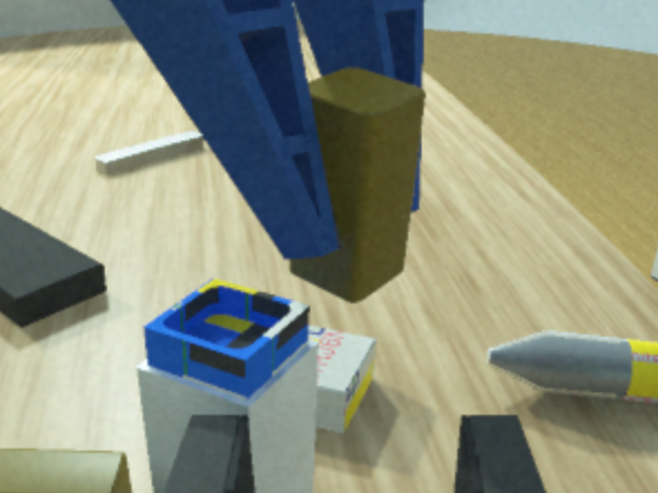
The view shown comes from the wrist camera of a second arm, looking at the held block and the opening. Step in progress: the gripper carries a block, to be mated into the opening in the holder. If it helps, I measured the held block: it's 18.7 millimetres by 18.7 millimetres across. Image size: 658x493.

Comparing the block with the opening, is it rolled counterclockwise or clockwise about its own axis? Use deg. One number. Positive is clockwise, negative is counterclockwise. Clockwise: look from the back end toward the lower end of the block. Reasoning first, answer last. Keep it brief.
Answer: Across its lower end, its midline runs from [314, 254] to [381, 287]
Matched to the opening, that would run from [309, 258] to [385, 283]
So it's rolled about 10° clockwise
Answer: +10
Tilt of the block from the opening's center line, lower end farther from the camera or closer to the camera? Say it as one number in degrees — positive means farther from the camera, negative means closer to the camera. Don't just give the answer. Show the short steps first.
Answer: If it were straight, the block would be seen about 64° from end-on
It's seen about 56° from end-on
Its back end leans 64 - 56 = 8° closer to the camera, so its lower end points farther from the camera
Answer: +8
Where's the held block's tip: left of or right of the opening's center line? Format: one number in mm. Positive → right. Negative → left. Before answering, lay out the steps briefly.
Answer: Lower end at [346, 270], opening at [227, 315]
Gap along the axis ≈ 3.2 mm
Pushed straight in, it lands at [346, 283]
Its miss has a component of 117.9 px right
Scale that way ≈ 4.89 px/mm
Offset = 117.9 / 4.89 = 24.1 mm
Answer: +24.1
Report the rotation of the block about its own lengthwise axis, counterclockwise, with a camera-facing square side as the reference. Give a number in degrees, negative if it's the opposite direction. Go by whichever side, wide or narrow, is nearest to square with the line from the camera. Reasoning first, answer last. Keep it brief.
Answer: Across its lower end, its midline runs from [314, 254] to [381, 287]
Square to the camera, that would run from [304, 267] to [389, 273]
So it's rolled about 36° clockwise
Answer: -36
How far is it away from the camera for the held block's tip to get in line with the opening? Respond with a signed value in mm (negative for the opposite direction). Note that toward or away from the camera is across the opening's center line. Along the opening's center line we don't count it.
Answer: -14.1
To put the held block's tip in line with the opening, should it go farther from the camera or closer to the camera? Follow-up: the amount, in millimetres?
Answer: closer, 14.1 mm
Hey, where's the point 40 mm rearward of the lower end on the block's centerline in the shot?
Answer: [360, 93]
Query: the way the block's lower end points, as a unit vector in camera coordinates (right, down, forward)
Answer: [-0.07, 0.68, 0.73]
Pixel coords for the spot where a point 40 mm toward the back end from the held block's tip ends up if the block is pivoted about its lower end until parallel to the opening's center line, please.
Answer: [358, 85]
